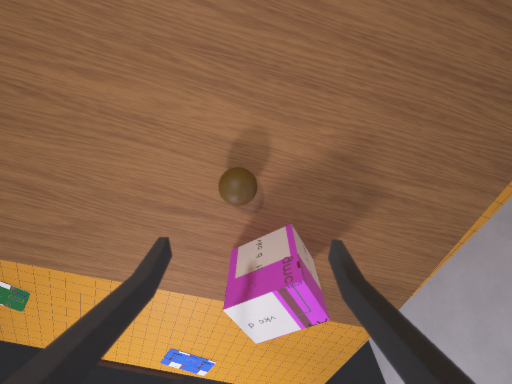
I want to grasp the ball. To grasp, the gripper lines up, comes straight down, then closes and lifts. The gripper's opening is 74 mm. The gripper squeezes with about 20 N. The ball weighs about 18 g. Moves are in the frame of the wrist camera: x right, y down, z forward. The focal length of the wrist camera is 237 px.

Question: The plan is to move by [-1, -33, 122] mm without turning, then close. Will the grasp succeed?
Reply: Yes

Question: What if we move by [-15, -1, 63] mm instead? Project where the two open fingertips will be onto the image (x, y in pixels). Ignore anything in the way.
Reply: [181, 225] and [282, 226]
